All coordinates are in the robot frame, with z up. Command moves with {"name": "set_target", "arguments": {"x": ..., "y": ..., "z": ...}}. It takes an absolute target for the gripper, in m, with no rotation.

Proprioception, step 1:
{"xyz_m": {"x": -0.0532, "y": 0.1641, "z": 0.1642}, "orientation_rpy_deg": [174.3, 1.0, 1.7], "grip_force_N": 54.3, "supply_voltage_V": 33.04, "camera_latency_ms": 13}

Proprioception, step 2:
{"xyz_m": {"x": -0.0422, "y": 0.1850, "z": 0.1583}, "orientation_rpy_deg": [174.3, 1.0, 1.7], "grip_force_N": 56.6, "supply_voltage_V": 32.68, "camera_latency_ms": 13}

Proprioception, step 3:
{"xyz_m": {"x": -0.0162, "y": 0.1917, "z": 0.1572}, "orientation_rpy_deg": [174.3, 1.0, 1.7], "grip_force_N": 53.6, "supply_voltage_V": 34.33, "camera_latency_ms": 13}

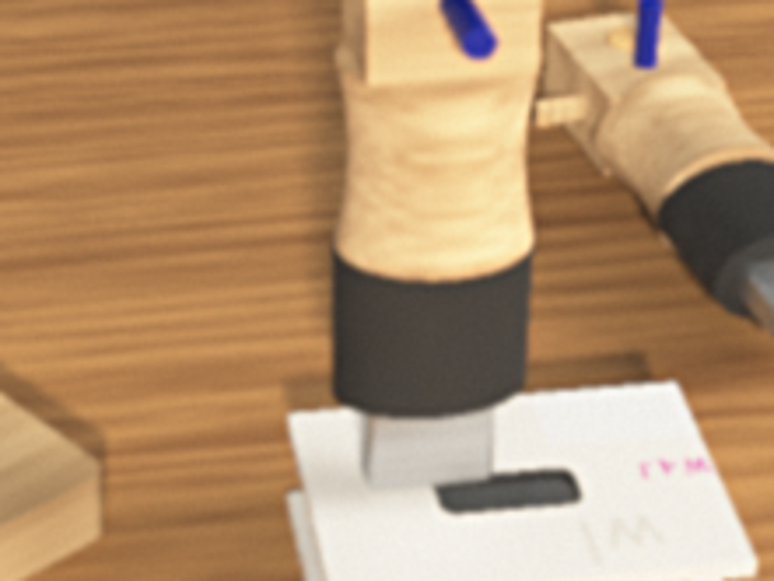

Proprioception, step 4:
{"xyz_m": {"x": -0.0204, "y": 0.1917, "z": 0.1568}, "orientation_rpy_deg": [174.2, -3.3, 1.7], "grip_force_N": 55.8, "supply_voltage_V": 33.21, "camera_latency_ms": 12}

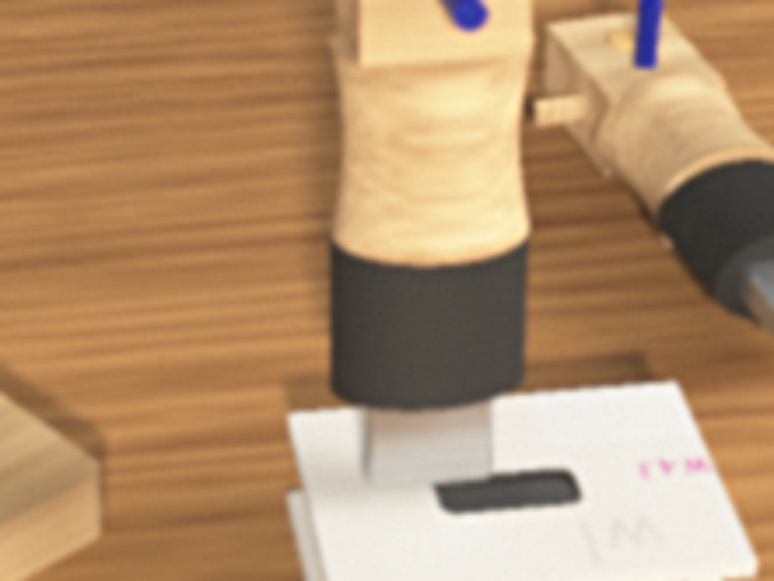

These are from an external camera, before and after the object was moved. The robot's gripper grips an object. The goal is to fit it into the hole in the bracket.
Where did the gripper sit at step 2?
{"x": -0.0422, "y": 0.1850, "z": 0.1583}
